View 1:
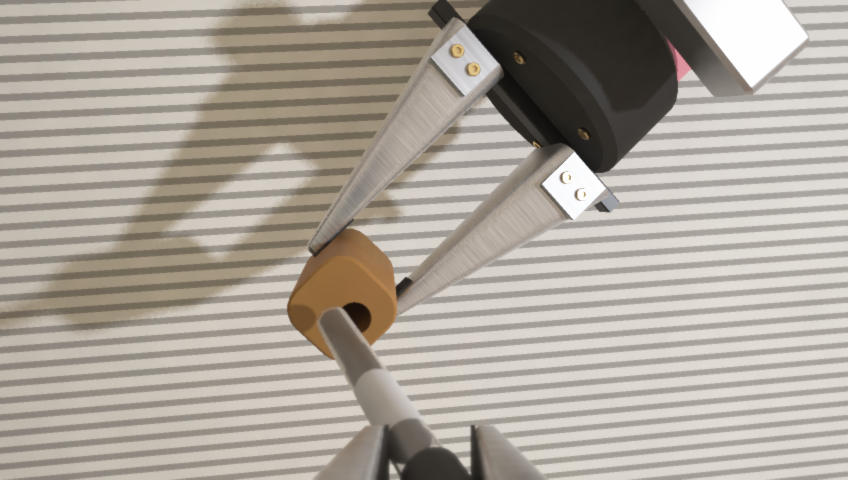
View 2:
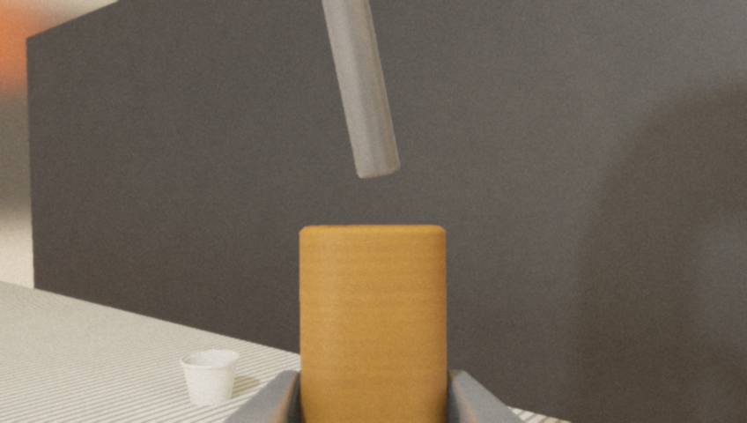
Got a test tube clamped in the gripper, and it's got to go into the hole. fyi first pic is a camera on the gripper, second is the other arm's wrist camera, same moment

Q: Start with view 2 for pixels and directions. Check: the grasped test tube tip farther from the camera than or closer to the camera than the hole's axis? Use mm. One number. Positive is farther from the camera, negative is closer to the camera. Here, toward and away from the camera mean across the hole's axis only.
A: 2.4

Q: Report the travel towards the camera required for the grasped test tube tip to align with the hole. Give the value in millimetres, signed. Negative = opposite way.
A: 2.4

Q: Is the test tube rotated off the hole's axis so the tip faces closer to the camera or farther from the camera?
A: farther

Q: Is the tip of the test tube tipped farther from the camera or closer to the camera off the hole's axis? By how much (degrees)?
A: farther, 10 degrees

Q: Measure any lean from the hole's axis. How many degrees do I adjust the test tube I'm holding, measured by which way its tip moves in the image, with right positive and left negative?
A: -11°
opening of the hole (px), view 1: (354, 318)
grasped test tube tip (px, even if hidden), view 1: (332, 320)
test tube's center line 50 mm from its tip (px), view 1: (376, 390)
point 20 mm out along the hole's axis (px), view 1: (352, 339)
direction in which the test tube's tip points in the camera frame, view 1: [-0.32, -0.19, 0.93]
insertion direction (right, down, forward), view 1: [-0.07, -0.18, 0.98]
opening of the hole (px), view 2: (350, 226)
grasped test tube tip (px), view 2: (379, 173)
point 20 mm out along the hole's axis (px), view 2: (349, 129)
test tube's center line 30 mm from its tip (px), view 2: (350, 27)
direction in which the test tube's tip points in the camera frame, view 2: [0.19, 0.97, 0.17]
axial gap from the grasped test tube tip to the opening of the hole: 11.0 mm
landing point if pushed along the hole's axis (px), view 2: (379, 226)
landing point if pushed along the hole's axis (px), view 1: (334, 309)

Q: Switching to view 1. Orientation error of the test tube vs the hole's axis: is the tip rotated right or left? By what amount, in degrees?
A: left, 15 degrees

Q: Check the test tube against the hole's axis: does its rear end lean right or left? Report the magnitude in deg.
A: right, 15 degrees
